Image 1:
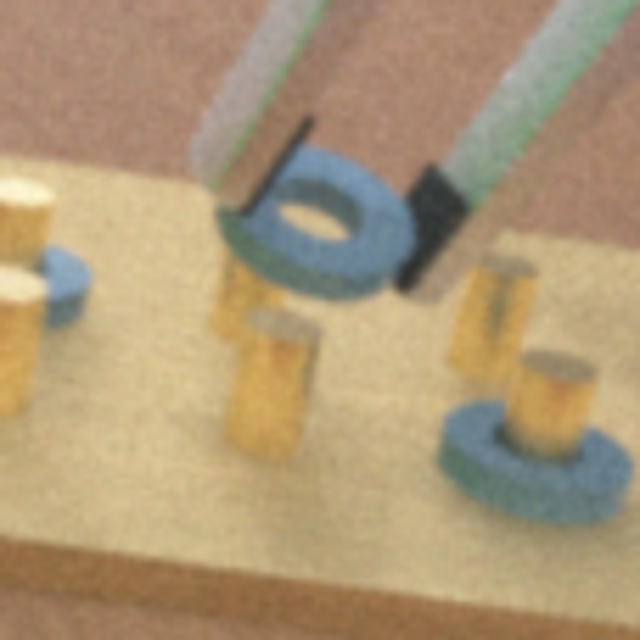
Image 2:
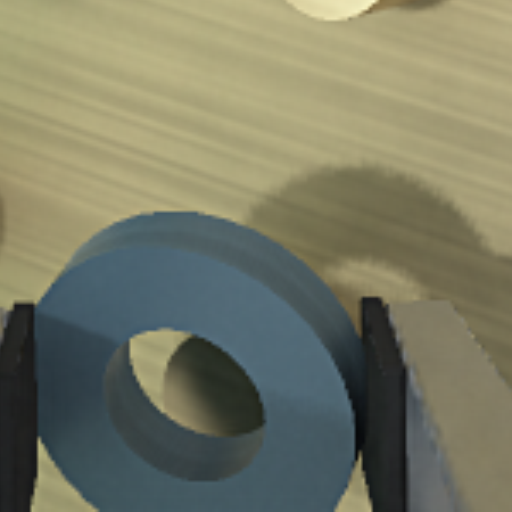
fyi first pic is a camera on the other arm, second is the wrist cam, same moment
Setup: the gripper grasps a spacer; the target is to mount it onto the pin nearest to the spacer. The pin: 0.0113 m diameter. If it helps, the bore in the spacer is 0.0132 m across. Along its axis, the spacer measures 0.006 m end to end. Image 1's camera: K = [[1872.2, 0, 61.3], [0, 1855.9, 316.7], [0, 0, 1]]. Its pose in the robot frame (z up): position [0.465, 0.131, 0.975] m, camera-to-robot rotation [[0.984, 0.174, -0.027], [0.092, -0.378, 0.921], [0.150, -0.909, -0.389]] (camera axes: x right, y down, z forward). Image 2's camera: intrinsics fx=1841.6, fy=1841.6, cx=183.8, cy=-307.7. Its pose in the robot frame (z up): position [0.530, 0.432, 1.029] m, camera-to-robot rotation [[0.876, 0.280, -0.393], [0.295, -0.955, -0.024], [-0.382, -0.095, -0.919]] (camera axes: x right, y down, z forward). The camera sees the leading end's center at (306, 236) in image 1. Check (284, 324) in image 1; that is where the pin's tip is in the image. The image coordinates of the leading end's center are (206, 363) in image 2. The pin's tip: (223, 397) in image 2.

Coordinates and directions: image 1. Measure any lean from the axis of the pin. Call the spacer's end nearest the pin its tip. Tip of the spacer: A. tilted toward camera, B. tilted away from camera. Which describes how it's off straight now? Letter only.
B

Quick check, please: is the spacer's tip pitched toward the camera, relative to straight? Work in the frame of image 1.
No

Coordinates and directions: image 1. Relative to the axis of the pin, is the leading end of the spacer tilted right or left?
Left

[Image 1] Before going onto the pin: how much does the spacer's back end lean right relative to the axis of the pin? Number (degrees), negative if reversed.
10

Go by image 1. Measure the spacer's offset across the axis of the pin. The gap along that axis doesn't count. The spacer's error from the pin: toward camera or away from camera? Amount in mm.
Away from camera, 6.4 mm.
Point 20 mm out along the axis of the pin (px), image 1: (314, 190)
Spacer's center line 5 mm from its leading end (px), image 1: (318, 210)
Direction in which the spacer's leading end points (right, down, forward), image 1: [-0.24, 0.71, 0.66]
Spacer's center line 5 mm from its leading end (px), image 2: (185, 401)
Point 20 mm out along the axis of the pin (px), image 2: (126, 466)
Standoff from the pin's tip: 1.11 cm
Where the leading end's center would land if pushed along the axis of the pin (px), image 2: (255, 332)
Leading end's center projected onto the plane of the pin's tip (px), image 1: (290, 308)
